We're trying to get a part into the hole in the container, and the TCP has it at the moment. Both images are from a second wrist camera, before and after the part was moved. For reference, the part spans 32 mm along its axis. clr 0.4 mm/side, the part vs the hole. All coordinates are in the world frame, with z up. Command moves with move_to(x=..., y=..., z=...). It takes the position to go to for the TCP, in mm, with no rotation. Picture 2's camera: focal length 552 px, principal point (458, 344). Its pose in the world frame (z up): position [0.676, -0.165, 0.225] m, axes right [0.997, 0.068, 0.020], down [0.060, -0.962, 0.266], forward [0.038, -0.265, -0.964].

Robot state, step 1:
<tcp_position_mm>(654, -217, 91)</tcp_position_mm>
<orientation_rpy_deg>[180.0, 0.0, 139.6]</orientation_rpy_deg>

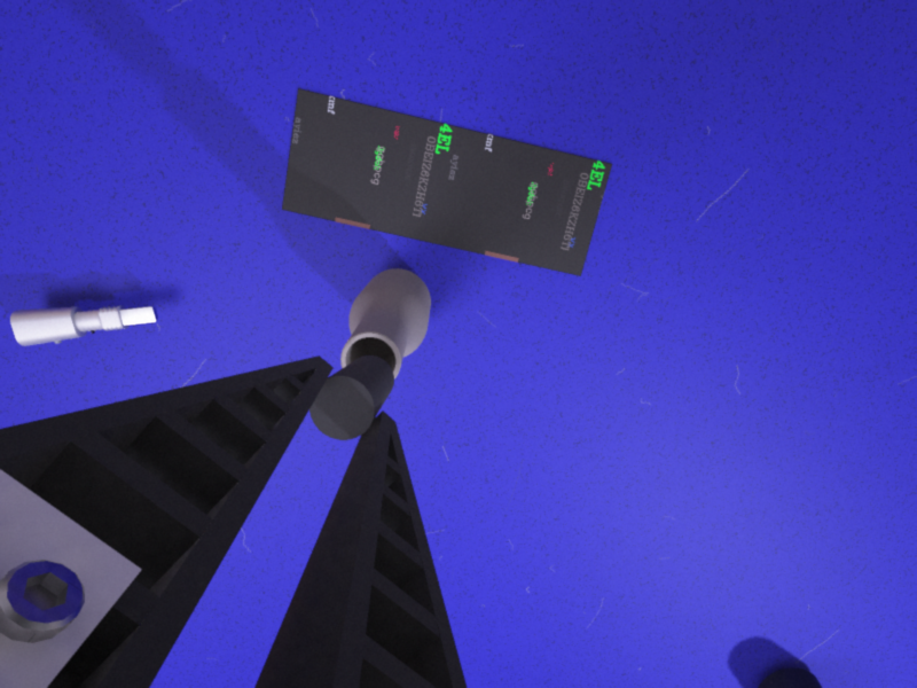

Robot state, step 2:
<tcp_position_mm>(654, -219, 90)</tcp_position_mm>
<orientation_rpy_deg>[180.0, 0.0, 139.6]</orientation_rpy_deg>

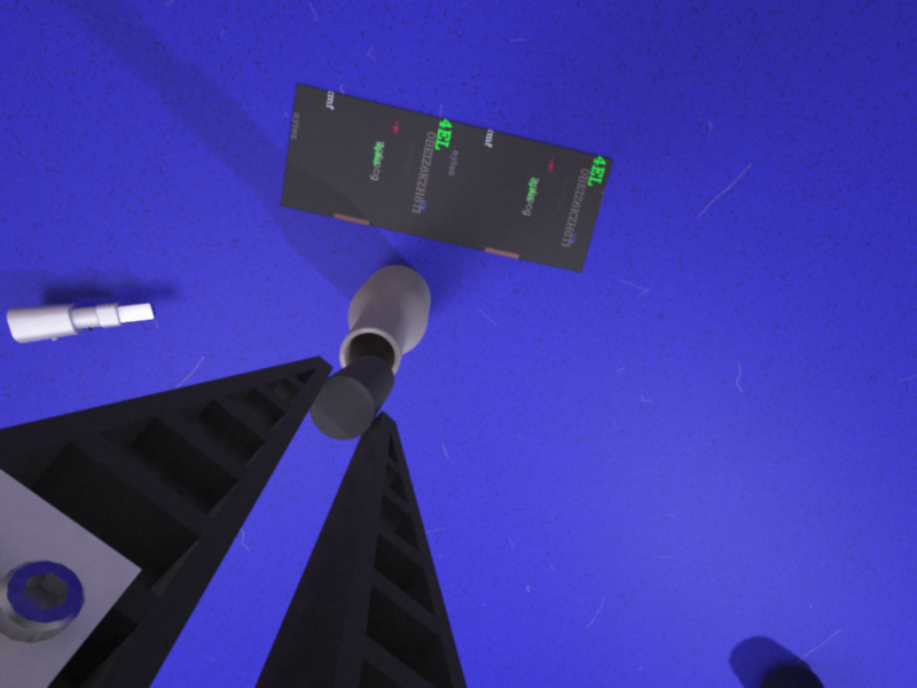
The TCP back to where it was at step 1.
move_to(x=654, y=-217, z=91)
